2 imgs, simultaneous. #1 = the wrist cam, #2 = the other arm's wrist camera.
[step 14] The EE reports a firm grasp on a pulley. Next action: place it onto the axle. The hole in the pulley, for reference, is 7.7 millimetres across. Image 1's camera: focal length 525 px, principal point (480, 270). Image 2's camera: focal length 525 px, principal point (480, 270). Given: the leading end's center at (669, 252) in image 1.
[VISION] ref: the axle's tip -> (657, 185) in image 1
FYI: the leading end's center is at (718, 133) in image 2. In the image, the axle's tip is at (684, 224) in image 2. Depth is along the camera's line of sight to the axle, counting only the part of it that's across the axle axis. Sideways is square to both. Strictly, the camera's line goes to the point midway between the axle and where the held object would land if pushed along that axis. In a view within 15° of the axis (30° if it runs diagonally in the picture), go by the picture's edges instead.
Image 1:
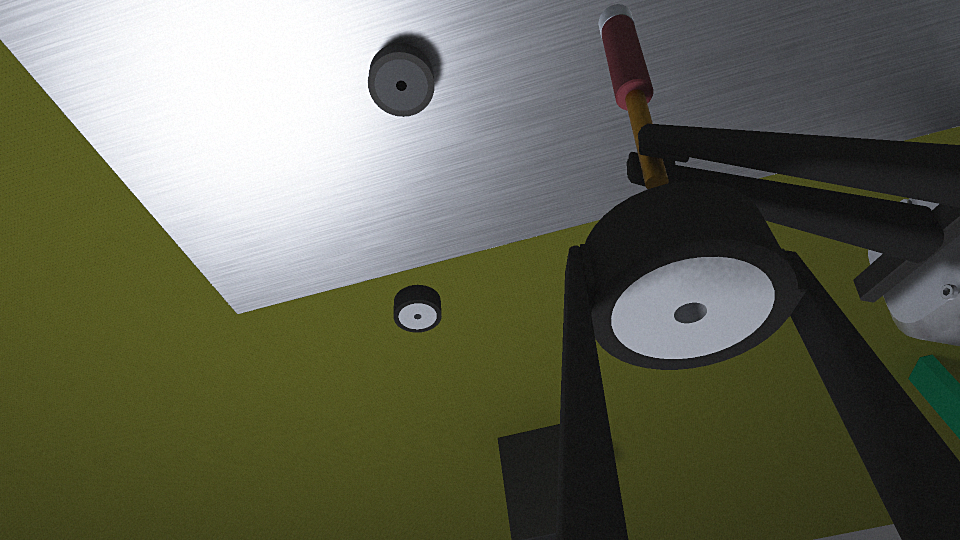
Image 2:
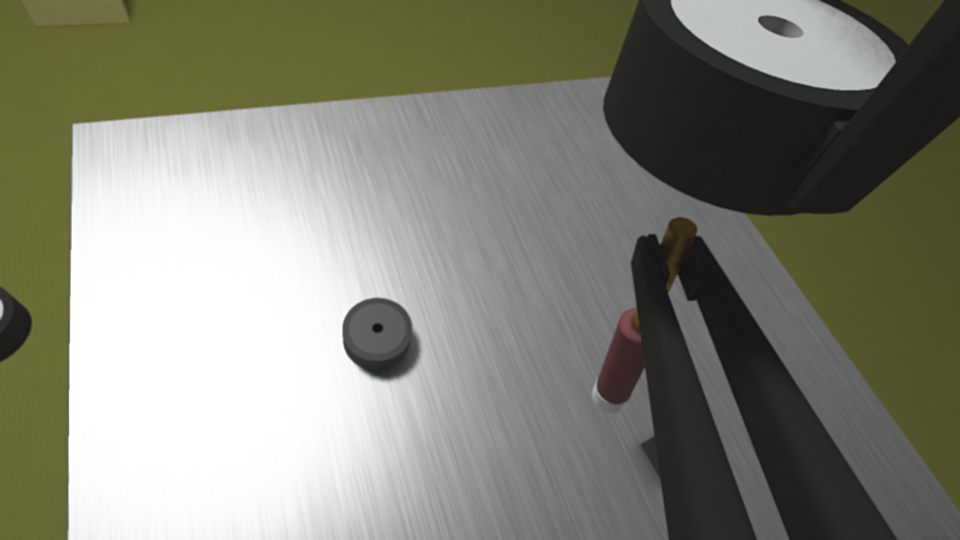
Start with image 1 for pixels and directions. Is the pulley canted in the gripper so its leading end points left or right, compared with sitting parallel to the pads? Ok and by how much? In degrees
0 degrees
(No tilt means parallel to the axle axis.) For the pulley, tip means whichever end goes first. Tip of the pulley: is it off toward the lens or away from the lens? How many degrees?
Away from the lens, 8°
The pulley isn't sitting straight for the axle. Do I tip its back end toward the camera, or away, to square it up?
Away
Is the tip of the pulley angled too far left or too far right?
Too far left
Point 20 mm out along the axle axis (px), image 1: (670, 236)
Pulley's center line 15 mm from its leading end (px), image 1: (683, 293)
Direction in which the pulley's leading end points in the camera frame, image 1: [0.03, -0.70, 0.71]
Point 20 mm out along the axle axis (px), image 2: (712, 158)
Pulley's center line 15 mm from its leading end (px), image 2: (759, 63)
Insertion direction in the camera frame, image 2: [0.01, 0.61, 0.79]
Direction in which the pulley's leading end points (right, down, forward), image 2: [-0.13, 0.63, 0.77]
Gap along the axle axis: 2.5 cm
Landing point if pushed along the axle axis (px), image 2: (681, 221)
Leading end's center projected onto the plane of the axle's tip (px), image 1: (653, 185)
